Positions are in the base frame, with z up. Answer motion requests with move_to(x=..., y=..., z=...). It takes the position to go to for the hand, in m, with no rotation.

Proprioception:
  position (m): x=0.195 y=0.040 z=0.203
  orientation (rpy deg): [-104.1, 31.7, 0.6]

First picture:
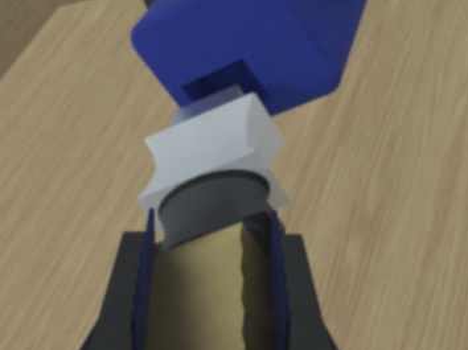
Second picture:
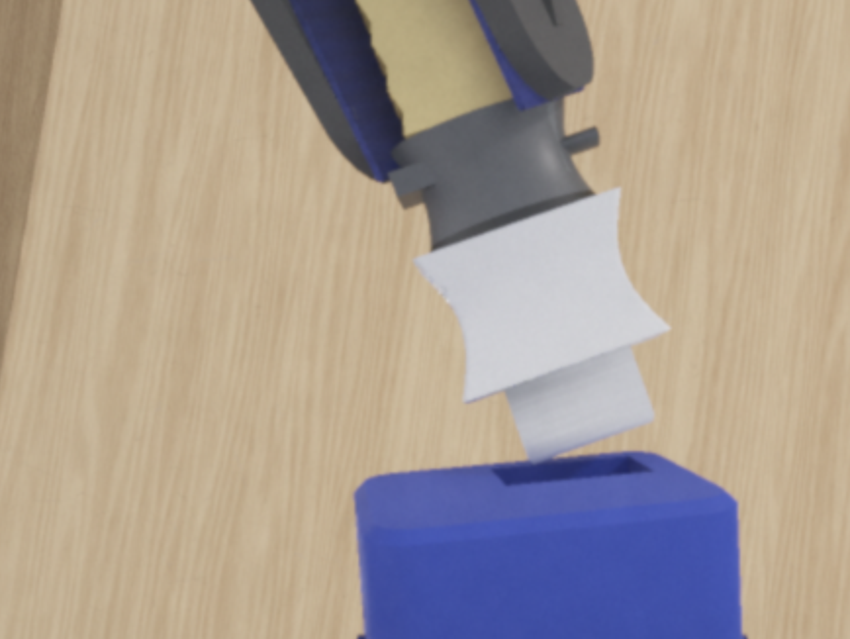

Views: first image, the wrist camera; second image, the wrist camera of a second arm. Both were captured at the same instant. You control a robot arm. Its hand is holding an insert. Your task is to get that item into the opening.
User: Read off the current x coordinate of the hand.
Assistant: 0.195
